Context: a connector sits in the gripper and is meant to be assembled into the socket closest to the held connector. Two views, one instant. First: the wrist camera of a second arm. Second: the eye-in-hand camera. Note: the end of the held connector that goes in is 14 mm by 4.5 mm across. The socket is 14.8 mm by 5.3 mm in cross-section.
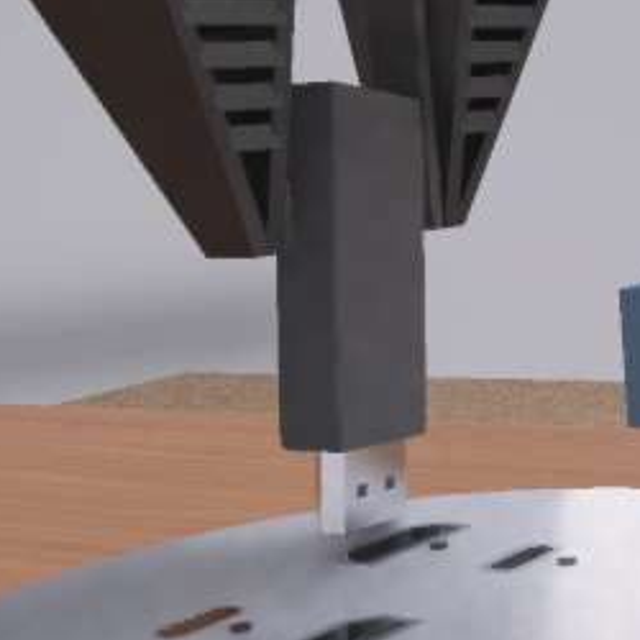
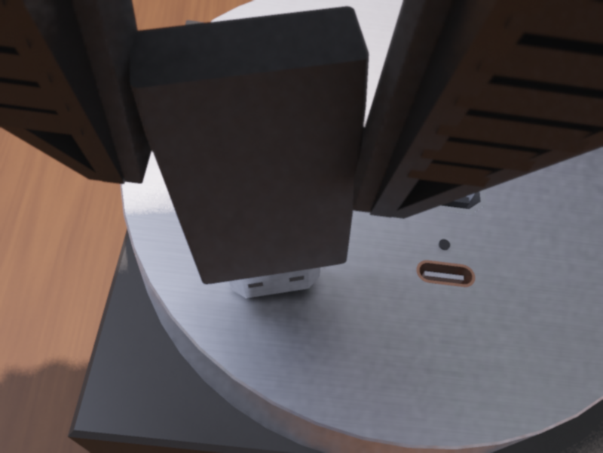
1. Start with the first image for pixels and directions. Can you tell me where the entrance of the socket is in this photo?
[398, 542]
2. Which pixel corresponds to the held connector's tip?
[358, 525]
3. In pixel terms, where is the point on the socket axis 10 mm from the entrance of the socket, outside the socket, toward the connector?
[390, 450]
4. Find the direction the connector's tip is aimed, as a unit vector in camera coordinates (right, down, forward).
[0.01, 1.00, 0.07]
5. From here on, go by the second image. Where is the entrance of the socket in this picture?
[278, 253]
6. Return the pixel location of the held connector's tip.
[275, 280]
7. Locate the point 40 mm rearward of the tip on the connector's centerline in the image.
[253, 95]
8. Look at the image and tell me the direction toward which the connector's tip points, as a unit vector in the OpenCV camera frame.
[0.01, 0.52, 0.85]
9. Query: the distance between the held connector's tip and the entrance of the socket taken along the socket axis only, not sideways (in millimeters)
1.4 mm
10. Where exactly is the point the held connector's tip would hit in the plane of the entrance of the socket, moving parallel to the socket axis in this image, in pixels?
[275, 284]
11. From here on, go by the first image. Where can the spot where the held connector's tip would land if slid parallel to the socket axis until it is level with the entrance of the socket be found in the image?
[359, 537]
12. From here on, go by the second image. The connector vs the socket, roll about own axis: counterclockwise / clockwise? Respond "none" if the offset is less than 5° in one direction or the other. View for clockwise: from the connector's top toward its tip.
Counterclockwise
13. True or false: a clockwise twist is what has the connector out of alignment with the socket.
False
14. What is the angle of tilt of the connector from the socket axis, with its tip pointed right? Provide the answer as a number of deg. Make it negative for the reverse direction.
7
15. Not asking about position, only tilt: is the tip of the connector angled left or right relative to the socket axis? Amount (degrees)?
Right, 7°
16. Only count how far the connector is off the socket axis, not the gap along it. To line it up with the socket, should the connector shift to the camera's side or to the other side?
the other side
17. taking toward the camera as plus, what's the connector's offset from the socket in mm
+5.6 mm
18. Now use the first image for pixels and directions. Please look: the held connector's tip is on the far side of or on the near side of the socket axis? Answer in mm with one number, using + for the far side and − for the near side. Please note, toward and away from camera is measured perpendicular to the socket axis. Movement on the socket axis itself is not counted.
3.9
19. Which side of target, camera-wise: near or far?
Far.
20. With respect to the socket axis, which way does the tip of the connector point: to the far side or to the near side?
Near side
